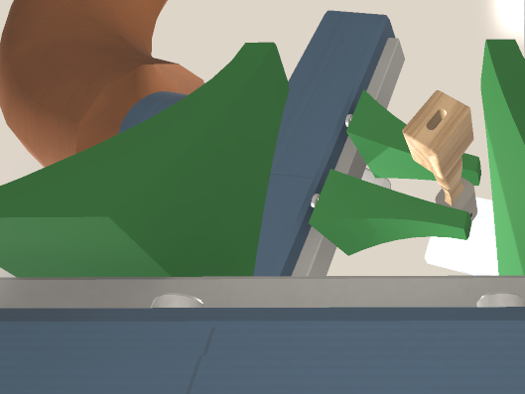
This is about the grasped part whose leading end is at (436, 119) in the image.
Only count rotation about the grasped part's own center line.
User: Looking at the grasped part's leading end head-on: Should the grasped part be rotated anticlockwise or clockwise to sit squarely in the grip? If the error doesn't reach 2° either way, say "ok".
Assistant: anticlockwise

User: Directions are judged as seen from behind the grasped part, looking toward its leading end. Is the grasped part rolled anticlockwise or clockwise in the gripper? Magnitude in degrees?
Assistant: 23° anticlockwise

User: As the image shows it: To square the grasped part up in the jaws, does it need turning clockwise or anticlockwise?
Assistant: anticlockwise

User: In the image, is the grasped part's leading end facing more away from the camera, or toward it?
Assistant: toward
